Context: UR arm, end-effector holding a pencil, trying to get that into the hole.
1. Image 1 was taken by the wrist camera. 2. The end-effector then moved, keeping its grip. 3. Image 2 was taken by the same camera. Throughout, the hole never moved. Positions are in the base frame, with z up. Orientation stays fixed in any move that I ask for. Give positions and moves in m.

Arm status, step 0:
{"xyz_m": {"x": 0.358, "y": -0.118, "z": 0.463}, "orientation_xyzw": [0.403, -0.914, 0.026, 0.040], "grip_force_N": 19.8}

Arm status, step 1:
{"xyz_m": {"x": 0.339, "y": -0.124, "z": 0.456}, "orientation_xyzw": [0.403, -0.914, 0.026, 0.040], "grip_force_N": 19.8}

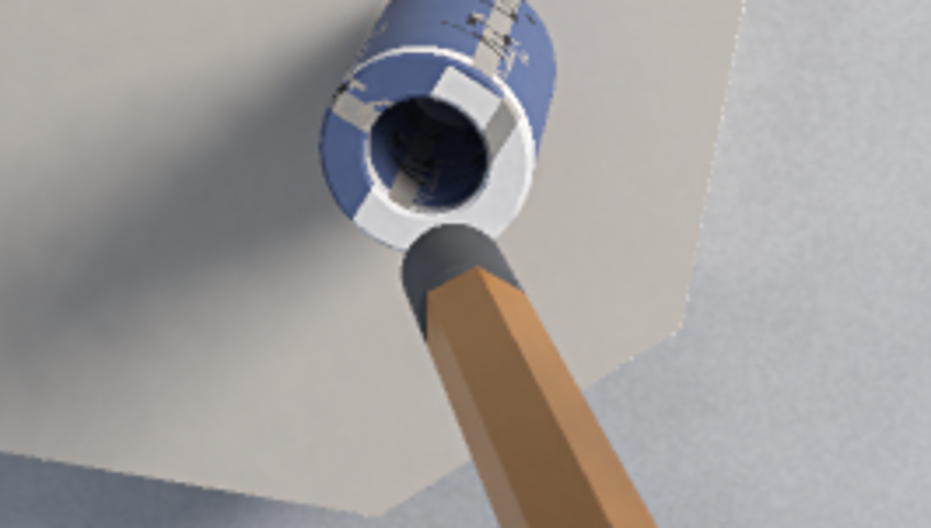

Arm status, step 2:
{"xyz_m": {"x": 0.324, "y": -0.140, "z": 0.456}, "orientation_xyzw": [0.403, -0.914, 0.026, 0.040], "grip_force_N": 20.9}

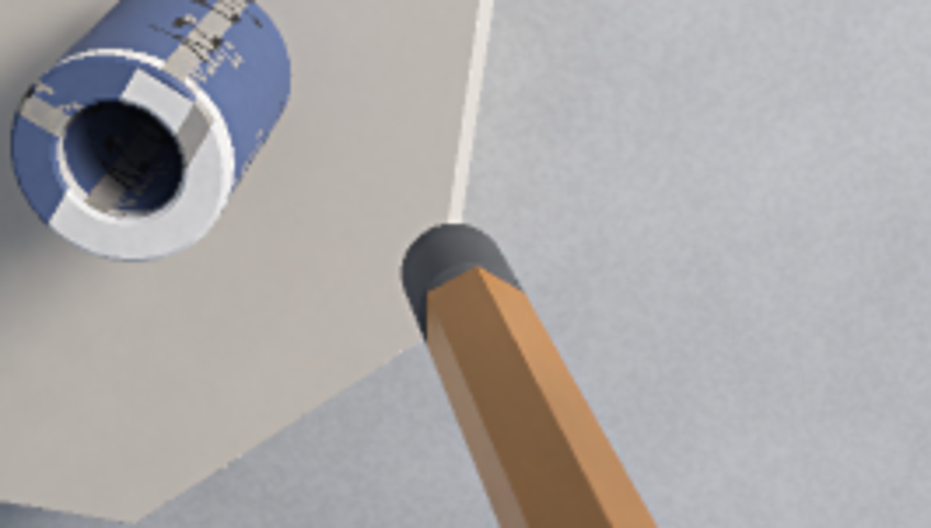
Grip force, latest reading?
20.9 N
